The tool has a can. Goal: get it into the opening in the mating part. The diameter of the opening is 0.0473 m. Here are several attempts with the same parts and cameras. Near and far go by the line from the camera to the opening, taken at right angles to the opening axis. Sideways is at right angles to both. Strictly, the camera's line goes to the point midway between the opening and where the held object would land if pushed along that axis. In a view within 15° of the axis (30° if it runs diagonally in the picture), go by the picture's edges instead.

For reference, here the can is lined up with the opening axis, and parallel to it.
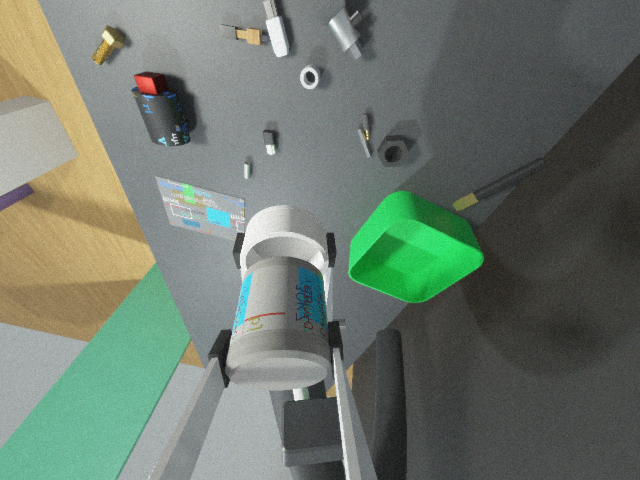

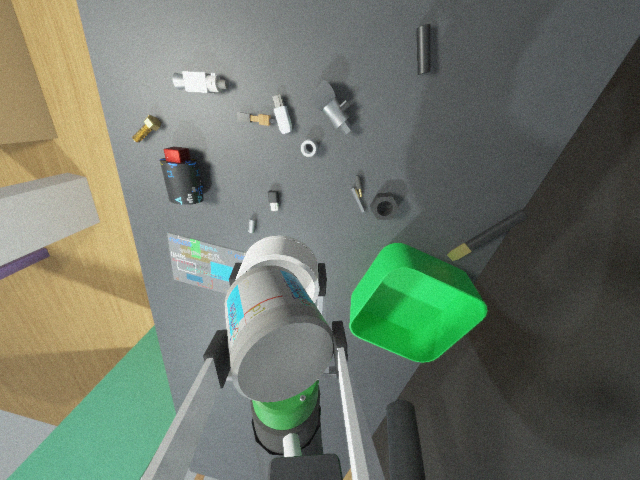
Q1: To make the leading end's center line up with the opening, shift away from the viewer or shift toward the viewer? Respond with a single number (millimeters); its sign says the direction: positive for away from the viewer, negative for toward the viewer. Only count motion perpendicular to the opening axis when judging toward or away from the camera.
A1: 1

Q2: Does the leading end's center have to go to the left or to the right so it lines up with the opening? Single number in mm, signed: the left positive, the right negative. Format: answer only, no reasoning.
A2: -7
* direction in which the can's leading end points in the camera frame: [-0.40, -0.34, 0.85]
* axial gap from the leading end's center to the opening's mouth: 10 mm

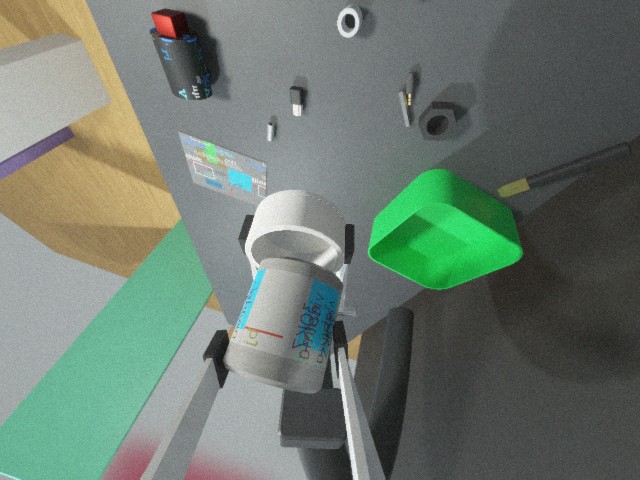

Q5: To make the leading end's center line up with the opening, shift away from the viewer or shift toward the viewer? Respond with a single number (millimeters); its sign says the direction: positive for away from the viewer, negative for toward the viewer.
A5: -2

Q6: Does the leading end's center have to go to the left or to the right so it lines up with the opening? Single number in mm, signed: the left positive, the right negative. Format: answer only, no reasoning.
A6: 5
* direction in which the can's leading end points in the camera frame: [0.25, -0.87, 0.43]
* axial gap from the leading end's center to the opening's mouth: 7 mm

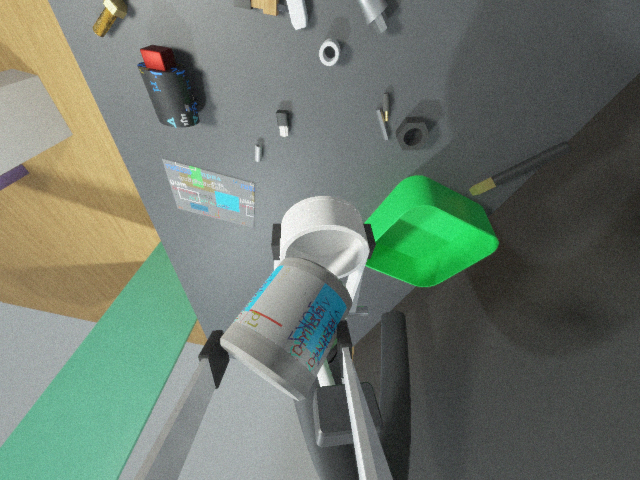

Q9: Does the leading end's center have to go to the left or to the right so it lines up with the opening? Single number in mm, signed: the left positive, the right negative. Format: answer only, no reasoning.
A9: -6
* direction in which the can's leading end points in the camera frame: [0.49, -0.68, 0.55]
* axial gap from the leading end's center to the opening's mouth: 18 mm

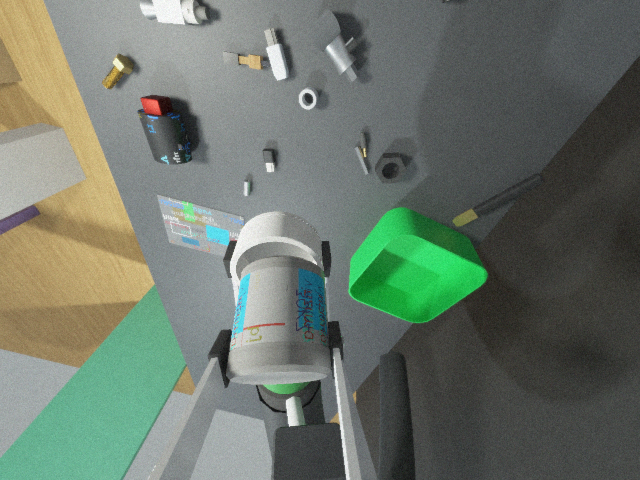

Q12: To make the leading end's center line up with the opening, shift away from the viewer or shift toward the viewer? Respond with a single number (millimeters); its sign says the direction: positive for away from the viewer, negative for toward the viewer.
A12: 5

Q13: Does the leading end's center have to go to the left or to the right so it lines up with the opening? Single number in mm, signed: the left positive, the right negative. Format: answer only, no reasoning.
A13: 4
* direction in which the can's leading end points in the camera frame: [-0.05, -0.81, 0.59]
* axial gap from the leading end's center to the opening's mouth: 6 mm

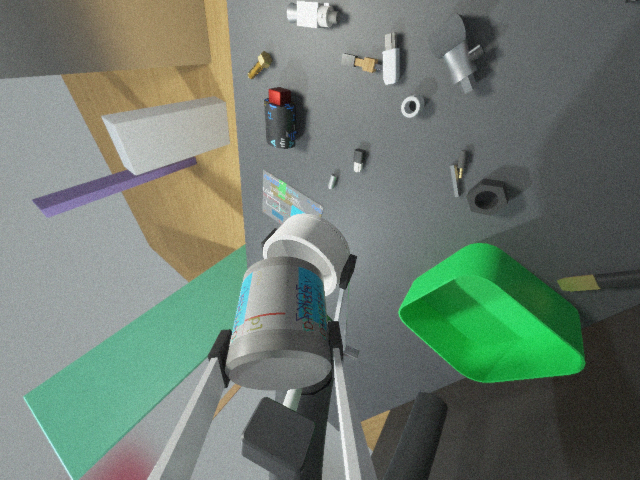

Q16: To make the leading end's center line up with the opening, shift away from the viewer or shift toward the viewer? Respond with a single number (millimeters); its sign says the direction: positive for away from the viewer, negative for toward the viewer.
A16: 7

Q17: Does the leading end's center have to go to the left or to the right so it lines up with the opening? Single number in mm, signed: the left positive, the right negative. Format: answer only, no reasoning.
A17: -3
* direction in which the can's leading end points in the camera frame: [-0.06, -0.69, 0.72]
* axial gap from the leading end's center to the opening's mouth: 17 mm

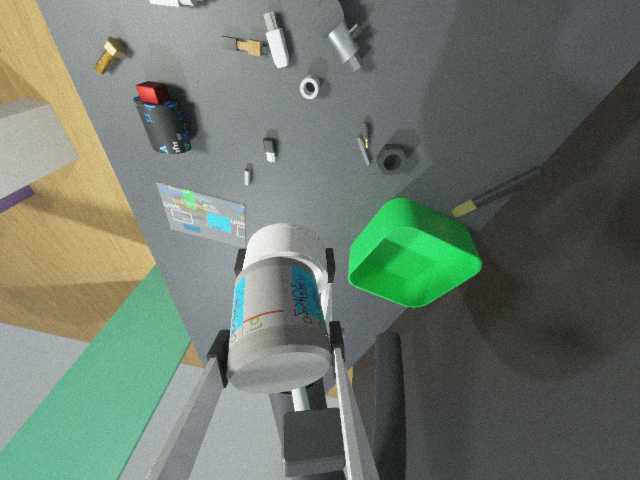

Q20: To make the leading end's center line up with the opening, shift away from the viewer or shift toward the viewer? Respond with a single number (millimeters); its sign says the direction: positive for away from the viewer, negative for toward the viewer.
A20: 8

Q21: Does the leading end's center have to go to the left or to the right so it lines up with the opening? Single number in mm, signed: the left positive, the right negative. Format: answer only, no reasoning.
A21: -5
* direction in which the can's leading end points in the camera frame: [-0.18, -0.65, 0.74]
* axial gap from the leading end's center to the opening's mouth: 7 mm
